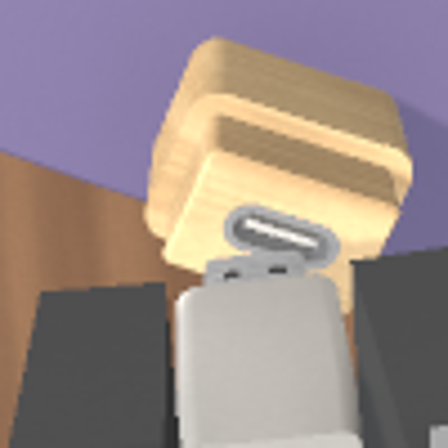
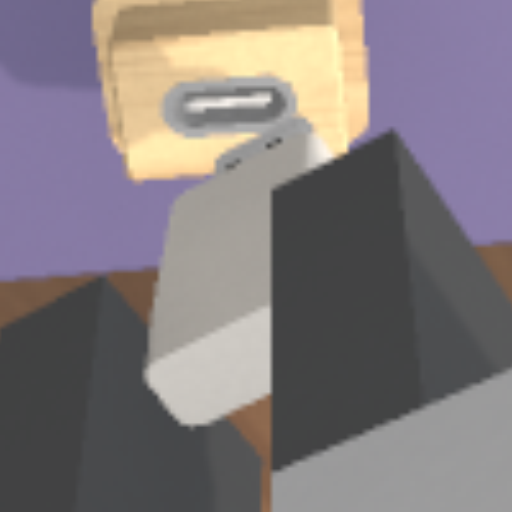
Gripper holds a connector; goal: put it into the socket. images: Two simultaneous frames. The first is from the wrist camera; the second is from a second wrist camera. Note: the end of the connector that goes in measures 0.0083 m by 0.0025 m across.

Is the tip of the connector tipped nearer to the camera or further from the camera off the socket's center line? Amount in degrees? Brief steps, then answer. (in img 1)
If it were straight, the connector would be seen about 31° from end-on
It's seen about 31° from end-on
Its back end leans 31 - 31 = 0°
So: 0°

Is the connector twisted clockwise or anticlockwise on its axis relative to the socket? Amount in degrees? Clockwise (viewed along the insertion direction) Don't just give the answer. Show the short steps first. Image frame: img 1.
Across its tip, its midline runs from (204, 270) to (303, 259)
Matched to the socket, that would run from (207, 251) to (299, 278)
So it's rolled about 26° anticlockwise
So: anticlockwise, 26°

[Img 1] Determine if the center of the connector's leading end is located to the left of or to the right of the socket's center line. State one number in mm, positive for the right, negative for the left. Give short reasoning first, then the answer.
Tip at (254, 265), socket at (281, 238)
Gap along the axis ≈ 6.9 mm
Pushed straight in, it lands at (253, 225)
Its miss has a component of 28.1 px to the left
Scale that way ≈ 11.54 px/mm
Offset = 28.1 / 11.54 = 2.4 mm
So: -2.4

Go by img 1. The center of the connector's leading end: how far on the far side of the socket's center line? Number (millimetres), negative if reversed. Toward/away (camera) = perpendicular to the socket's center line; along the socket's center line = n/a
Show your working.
Img 1: tip at (254, 265), socket at (281, 238)
Img 2: tip at (264, 147), socket at (229, 106)
Let g be the gap along the axis, d the offset away from img 1's camera, and s the offset to the right in img 1
s ≈ -2.4 mm
In img 1 it looks 2.1 mm out along the axis: 0.5 g + 0.87 d + 0.02 s = 2.1
In img 2 it looks 2.8 mm out along the axis: 0.43 g - 0.74 d + 0.51 s = 2.8
Solving: g = 6.8 mm, d = -1.5 mm
So: -1.5

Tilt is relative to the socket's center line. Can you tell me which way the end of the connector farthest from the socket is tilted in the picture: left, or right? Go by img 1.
Right

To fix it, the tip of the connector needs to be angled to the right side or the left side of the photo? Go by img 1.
It needs to be angled to the right side.
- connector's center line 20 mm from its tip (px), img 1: (267, 404)
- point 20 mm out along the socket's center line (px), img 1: (288, 366)
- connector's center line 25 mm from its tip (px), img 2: (245, 335)
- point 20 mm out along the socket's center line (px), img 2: (219, 231)
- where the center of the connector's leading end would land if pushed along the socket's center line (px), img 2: (265, 107)
